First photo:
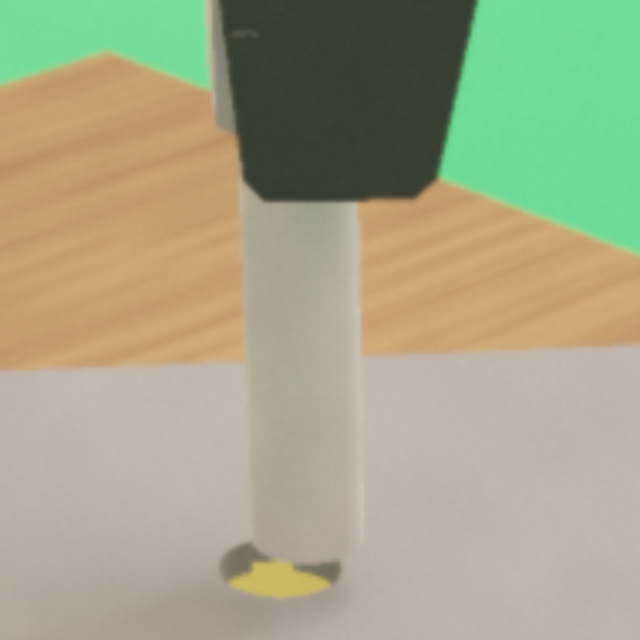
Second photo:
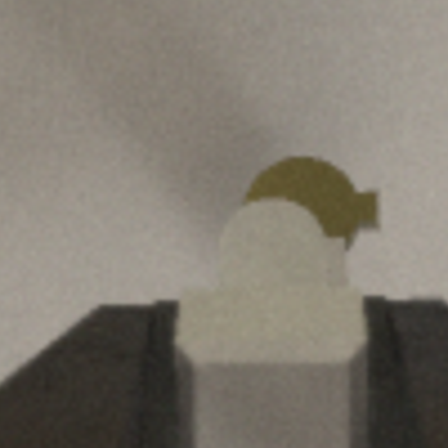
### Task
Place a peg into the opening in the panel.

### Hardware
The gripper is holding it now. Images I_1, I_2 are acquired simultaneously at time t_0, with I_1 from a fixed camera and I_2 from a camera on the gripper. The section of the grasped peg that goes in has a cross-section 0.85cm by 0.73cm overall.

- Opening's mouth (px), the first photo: (279, 567)
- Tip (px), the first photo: (307, 537)
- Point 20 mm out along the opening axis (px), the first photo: (282, 294)
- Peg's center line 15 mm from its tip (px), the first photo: (302, 331)
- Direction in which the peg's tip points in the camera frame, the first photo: [0.10, 0.90, 0.43]
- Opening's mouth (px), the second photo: (302, 214)
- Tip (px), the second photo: (273, 251)
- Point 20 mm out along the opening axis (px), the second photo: (306, 293)
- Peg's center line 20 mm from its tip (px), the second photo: (272, 324)
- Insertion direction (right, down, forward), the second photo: [-0.02, -0.29, 0.96]
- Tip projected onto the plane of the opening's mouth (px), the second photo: (272, 238)
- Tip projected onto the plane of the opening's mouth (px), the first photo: (307, 581)
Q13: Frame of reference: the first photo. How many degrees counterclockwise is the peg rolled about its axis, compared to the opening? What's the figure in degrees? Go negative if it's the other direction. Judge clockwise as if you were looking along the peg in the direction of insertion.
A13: -2
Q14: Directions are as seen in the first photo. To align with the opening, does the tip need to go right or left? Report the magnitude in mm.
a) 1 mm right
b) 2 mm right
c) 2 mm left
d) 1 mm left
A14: c
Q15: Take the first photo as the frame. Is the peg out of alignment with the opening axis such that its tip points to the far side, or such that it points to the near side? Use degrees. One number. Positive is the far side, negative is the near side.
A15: 0
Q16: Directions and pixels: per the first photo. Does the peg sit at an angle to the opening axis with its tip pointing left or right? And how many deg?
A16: 2° right
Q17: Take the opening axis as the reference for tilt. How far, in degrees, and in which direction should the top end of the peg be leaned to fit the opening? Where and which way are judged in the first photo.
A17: 2° to the right
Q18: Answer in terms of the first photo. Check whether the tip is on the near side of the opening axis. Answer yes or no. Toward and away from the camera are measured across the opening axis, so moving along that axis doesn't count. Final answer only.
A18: Yes
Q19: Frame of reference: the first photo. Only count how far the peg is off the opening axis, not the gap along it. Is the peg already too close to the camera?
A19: Yes
